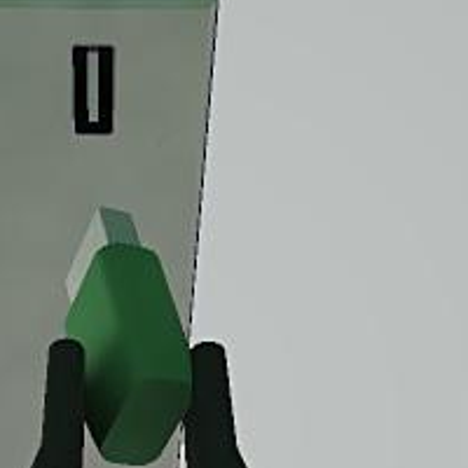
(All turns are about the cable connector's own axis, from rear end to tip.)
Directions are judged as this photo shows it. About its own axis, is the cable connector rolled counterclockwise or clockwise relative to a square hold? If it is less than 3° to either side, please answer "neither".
clockwise
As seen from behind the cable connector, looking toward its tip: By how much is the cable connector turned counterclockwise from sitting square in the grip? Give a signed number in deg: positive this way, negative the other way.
-20
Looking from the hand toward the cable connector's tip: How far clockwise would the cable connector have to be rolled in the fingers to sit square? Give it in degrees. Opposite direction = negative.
-20
